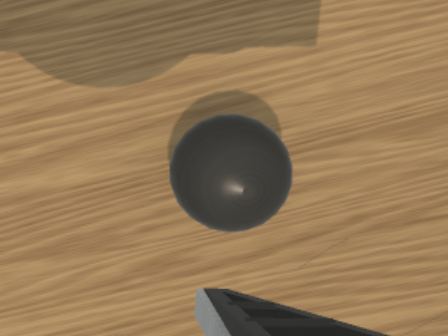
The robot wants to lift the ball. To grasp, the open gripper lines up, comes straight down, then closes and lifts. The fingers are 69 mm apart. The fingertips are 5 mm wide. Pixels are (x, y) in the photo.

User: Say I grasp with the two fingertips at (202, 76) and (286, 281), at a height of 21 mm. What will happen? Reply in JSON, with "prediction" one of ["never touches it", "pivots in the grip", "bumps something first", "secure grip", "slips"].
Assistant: {"prediction": "secure grip"}
